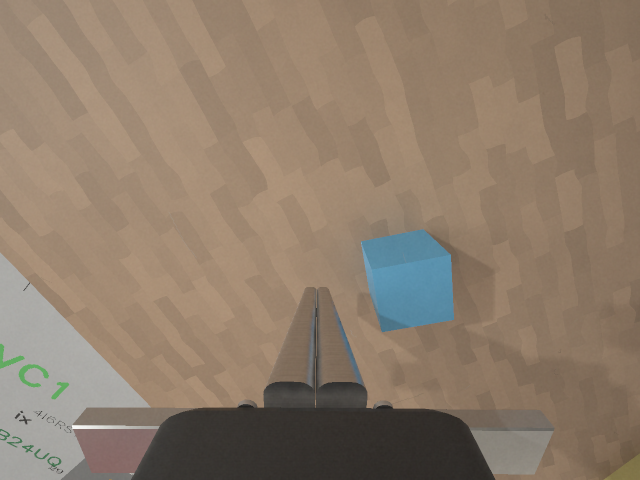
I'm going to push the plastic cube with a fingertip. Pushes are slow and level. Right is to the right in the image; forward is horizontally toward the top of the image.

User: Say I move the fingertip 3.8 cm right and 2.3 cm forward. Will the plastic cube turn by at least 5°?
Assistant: Yes.
